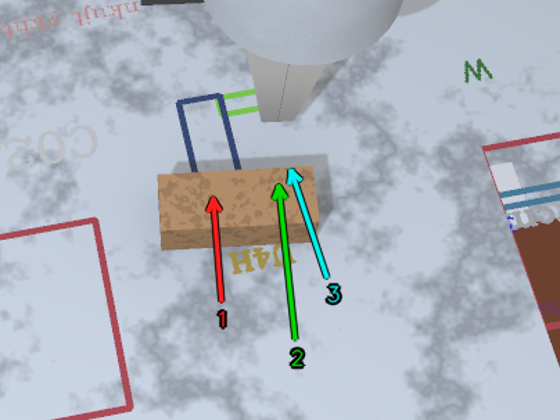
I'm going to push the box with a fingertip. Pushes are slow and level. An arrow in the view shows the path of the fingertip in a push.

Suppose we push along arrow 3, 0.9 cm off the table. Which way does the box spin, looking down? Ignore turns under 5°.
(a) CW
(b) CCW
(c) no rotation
b
